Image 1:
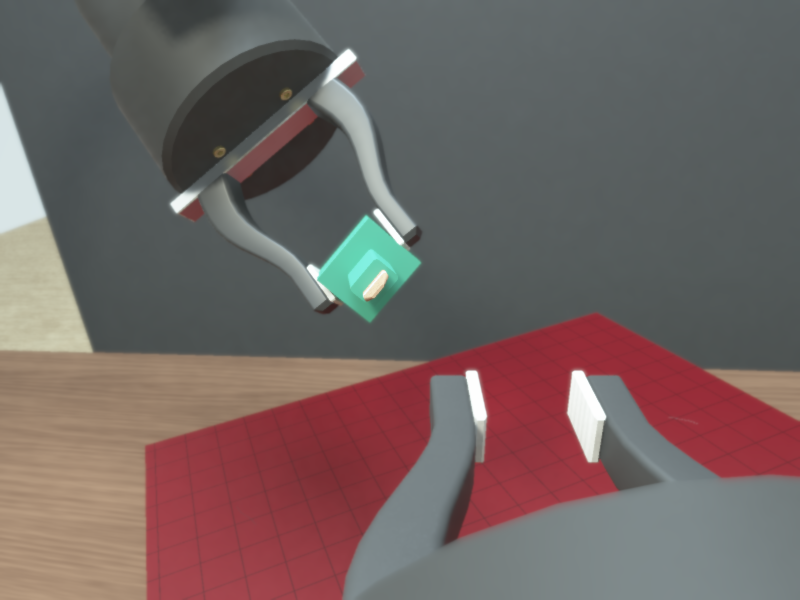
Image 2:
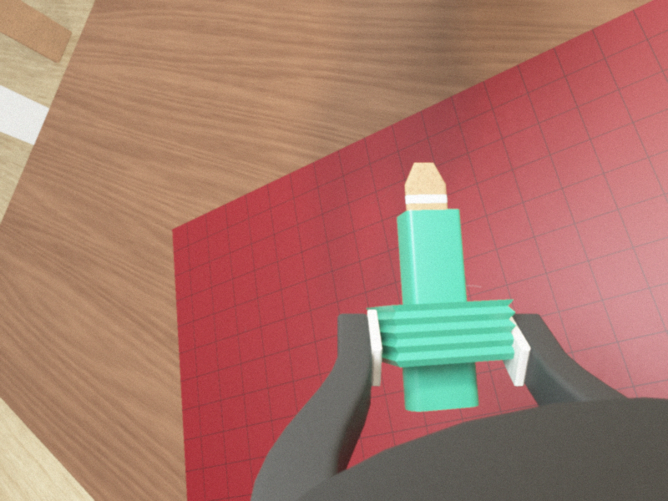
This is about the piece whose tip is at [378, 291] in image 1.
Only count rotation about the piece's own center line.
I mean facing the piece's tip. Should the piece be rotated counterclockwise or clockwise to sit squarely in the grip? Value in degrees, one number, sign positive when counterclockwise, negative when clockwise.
-10
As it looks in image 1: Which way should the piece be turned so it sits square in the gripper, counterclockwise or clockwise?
clockwise
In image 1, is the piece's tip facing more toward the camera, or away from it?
toward
